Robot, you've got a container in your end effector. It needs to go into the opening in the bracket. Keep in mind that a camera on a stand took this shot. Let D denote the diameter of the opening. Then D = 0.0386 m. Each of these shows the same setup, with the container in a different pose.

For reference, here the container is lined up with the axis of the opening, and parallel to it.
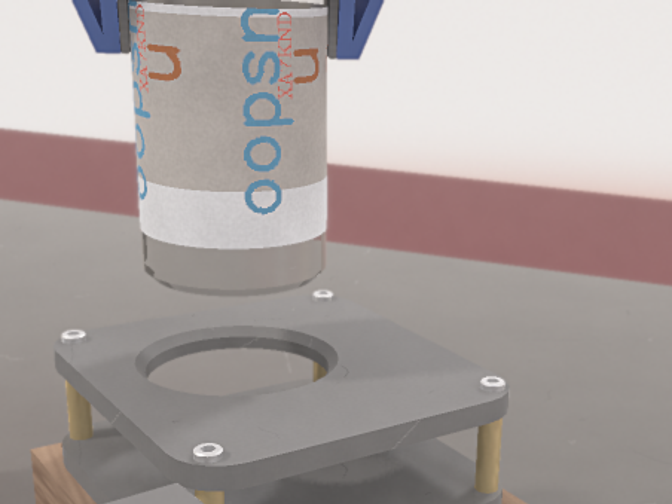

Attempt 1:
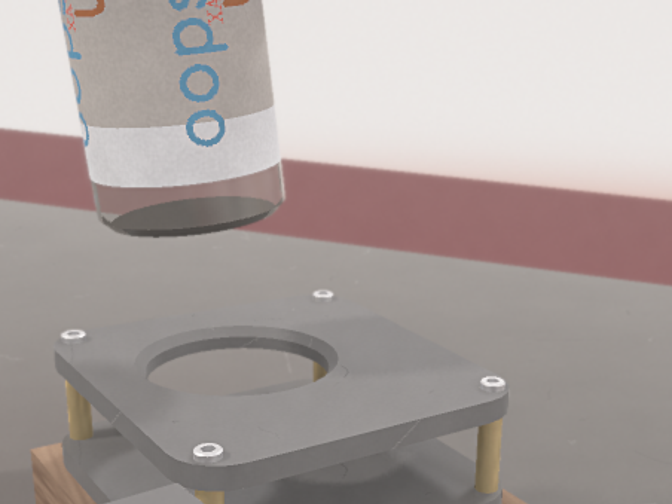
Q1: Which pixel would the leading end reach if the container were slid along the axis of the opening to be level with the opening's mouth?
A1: (199, 358)

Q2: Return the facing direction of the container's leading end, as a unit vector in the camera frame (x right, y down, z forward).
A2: [0.06, 0.93, 0.36]

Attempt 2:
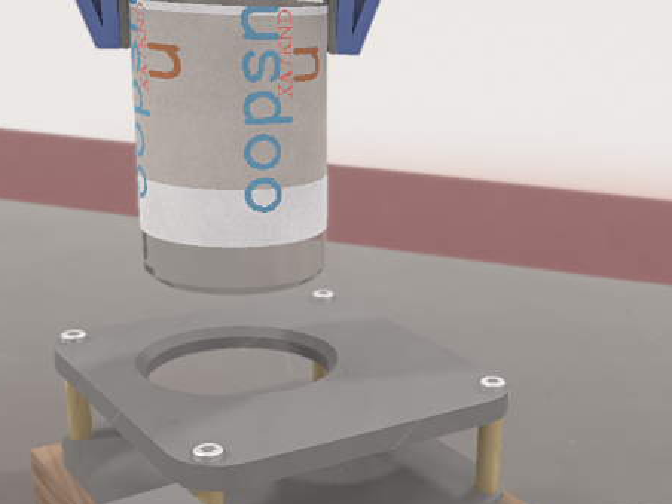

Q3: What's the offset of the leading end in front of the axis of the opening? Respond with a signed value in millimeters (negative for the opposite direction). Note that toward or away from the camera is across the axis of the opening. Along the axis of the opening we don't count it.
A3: 0.0

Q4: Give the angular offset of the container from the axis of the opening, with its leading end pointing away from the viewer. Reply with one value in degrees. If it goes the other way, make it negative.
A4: 0

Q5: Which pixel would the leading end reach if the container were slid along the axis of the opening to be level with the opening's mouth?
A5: (238, 357)

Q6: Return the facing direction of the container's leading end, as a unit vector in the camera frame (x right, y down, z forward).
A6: [-0.05, 0.94, 0.34]

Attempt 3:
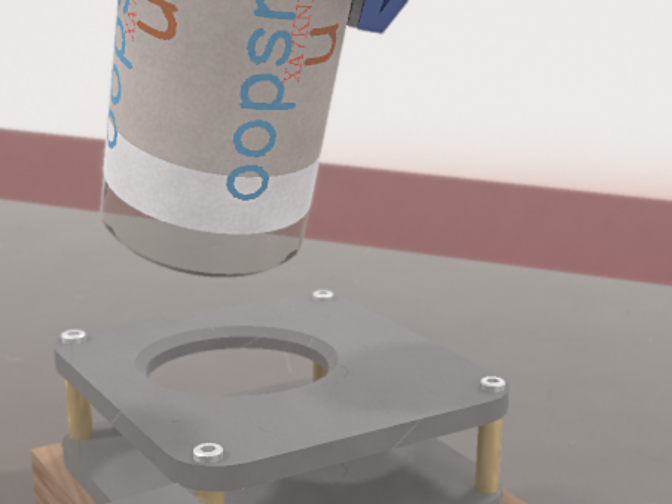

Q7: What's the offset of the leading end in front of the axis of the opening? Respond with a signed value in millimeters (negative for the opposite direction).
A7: 17.6

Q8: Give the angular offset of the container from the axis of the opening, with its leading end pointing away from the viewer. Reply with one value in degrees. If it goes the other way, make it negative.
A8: 15

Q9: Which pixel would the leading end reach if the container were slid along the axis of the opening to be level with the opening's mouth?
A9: (209, 389)

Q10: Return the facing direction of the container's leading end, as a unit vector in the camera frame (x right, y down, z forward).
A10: [-0.25, 0.81, 0.53]

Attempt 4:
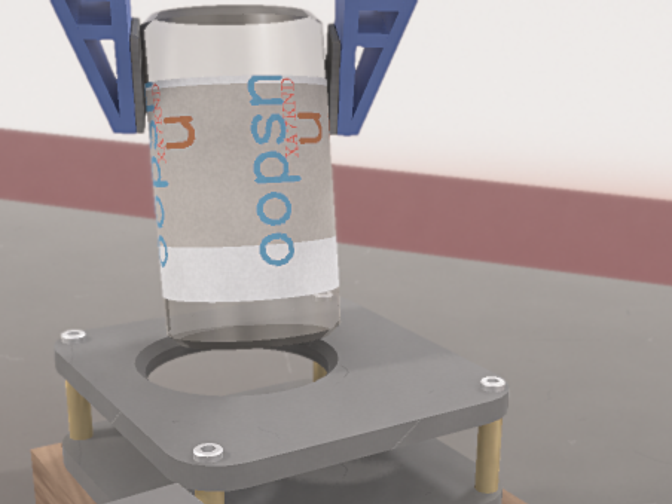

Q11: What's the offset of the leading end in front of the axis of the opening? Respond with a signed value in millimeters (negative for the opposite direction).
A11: -4.5

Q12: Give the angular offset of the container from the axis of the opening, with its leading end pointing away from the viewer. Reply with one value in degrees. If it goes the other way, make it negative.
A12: -11

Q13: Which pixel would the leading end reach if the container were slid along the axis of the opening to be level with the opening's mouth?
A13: (255, 350)

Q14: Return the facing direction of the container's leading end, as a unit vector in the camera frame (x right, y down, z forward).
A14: [0.04, 0.98, 0.18]
